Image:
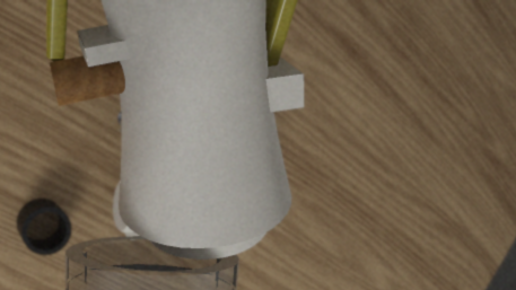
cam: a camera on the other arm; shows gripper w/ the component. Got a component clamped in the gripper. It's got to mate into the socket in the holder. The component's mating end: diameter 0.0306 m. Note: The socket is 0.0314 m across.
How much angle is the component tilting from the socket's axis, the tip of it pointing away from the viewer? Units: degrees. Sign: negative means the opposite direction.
24
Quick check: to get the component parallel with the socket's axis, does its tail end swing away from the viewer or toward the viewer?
Away
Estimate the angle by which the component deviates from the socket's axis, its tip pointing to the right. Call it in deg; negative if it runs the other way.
7
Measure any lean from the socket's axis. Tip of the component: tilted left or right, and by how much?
Right by 7°
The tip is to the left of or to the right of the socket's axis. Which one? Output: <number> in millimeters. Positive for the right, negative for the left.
12
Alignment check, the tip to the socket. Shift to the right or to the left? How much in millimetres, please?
Left, 12 mm
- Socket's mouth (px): x=152, y=253
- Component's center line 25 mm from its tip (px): x=198, y=123
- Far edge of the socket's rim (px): x=155, y=239
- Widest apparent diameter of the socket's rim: 135 px
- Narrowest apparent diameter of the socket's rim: 30 px
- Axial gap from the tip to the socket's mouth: 8 mm
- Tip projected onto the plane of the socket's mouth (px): x=204, y=254
